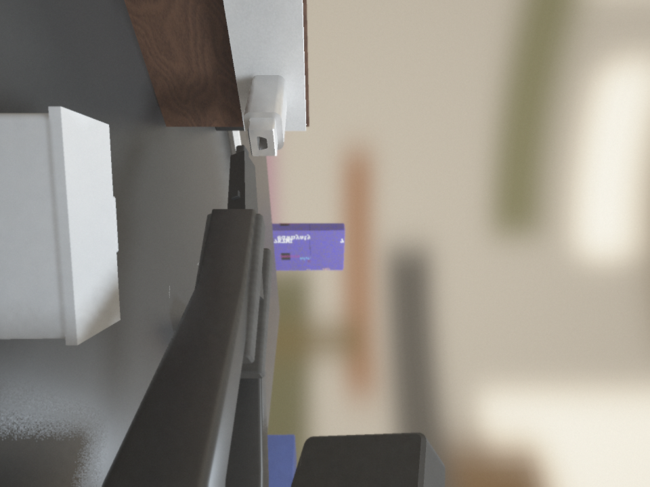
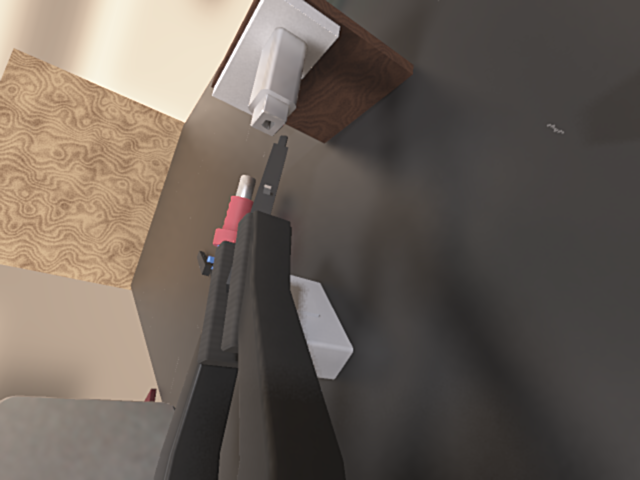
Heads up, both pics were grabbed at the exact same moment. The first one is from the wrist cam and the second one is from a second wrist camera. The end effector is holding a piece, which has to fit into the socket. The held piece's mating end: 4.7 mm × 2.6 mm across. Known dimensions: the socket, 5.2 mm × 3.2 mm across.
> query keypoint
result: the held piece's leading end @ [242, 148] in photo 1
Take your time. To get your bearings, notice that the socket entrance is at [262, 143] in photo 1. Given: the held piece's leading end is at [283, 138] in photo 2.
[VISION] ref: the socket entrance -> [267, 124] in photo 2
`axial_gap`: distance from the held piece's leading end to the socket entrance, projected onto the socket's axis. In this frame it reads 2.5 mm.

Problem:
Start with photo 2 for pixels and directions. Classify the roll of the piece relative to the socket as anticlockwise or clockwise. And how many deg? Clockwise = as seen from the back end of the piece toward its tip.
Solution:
Anticlockwise, 19.6°
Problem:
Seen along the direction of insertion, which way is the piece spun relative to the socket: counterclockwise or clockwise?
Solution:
It's spun counterclockwise.
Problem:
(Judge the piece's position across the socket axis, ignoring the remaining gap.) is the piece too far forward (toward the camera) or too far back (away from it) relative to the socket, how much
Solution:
too far back, 1.7 mm
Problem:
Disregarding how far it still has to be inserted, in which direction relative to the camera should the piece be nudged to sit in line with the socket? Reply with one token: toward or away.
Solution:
toward
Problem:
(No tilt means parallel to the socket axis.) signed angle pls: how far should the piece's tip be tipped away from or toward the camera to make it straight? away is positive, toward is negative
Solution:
-6.9°
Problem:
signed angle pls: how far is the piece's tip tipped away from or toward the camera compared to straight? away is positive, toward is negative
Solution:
+6.9°
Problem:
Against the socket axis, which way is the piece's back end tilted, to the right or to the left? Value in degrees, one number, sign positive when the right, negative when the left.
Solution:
-4.4
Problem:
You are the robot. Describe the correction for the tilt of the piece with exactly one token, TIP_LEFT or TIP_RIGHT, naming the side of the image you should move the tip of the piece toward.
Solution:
TIP_LEFT
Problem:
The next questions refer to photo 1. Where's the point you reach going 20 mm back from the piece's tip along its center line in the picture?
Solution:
[243, 194]
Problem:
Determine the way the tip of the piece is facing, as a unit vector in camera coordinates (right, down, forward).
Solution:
[-0.13, -0.80, 0.58]
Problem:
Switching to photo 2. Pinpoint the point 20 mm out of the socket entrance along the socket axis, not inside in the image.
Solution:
[255, 179]
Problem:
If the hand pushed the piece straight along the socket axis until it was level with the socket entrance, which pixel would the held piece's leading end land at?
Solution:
[284, 132]
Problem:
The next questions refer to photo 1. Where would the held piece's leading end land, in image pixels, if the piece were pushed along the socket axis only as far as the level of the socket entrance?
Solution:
[243, 144]
